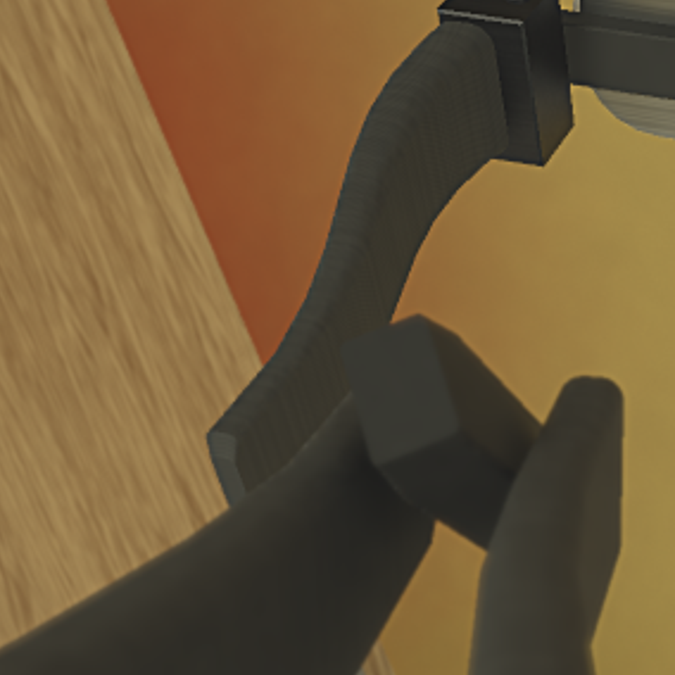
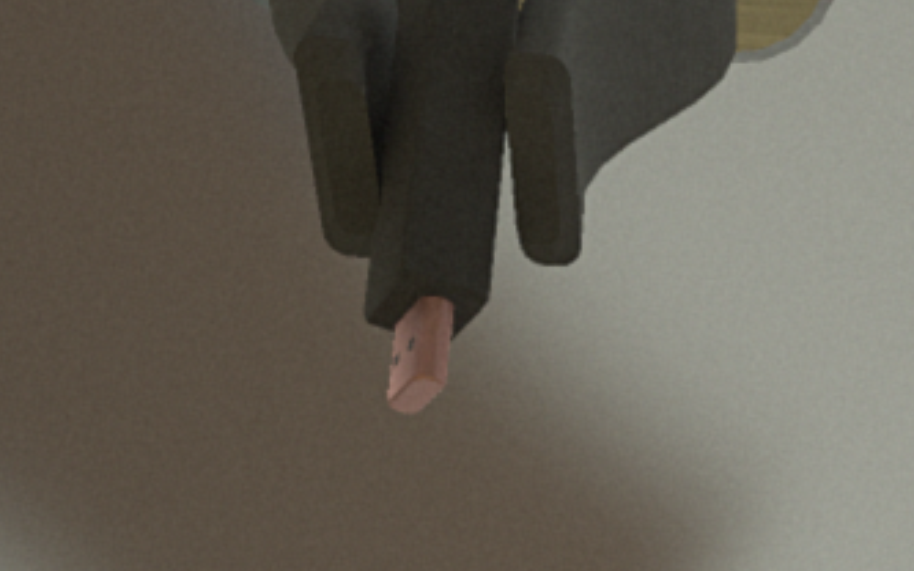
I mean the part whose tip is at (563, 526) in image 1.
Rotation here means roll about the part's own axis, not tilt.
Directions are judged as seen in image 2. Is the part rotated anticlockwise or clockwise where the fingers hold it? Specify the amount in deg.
Clockwise, 26°
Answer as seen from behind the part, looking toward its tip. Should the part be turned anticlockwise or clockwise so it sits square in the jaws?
Clockwise
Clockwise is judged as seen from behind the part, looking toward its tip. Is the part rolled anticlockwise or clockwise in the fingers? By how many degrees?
Anticlockwise, 26°
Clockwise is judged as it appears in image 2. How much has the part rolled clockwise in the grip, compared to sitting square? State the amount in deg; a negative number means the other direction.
26
